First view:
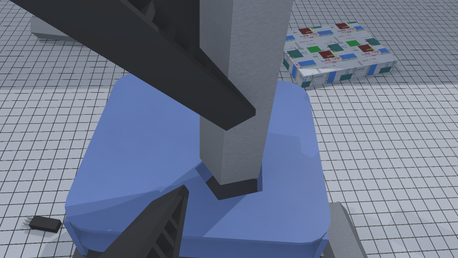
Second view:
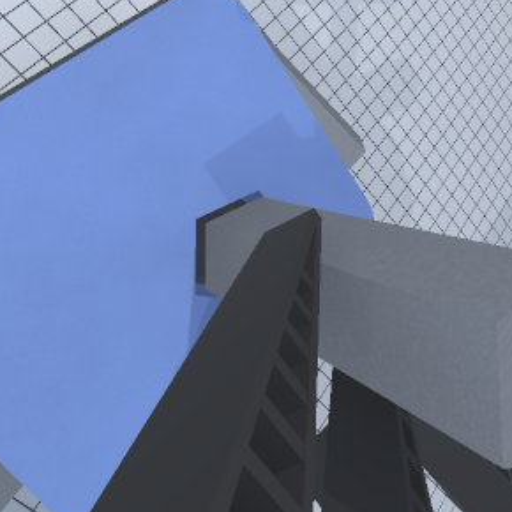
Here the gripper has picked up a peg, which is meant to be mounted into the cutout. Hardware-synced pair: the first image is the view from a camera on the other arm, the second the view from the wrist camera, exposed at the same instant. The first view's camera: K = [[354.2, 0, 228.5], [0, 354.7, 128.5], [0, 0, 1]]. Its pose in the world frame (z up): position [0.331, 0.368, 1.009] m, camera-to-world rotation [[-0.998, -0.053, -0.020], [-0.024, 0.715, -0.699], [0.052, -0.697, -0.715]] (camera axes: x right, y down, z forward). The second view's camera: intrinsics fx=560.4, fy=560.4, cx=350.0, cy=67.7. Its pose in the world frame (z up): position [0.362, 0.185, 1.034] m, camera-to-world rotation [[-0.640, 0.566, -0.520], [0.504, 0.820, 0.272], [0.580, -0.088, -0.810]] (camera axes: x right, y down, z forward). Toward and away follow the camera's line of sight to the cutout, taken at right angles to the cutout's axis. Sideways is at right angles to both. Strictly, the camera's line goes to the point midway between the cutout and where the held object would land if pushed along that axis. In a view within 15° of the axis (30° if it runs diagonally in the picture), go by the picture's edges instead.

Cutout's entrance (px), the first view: [232, 170]
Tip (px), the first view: [232, 160]
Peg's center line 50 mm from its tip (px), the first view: [240, 77]
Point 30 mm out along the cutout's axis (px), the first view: [236, 128]
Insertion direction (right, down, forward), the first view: [-0.05, 0.70, 0.71]
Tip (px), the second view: [246, 249]
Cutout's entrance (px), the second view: [242, 249]
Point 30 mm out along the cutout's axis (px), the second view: [290, 268]
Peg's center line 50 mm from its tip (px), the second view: [342, 286]
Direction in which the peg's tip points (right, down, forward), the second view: [-0.58, 0.09, 0.81]
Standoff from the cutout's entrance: 6.0 mm
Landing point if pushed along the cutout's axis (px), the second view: [238, 246]
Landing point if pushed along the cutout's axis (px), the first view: [231, 167]
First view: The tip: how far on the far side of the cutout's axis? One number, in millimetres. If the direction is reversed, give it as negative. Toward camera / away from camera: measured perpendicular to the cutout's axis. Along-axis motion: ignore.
1.7
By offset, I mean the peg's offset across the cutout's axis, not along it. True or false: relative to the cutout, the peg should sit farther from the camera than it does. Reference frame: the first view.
False
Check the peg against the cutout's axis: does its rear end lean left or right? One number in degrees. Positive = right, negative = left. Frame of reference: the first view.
0.4
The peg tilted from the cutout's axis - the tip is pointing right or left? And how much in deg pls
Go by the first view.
Left, 0.4°
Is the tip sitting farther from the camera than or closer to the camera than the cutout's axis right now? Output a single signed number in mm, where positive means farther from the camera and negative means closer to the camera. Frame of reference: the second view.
-1.7
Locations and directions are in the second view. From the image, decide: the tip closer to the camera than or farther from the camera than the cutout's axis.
Closer
